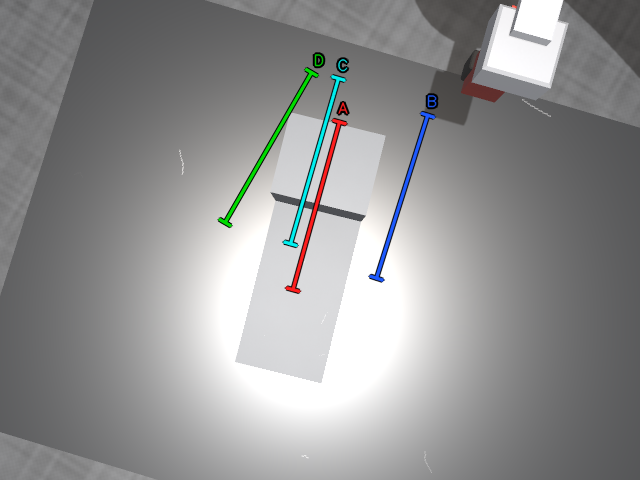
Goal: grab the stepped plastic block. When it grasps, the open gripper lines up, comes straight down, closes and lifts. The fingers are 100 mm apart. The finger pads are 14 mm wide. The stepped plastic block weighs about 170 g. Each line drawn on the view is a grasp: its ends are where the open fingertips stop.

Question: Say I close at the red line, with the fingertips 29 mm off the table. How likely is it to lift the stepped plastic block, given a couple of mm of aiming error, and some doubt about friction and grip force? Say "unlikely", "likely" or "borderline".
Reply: likely
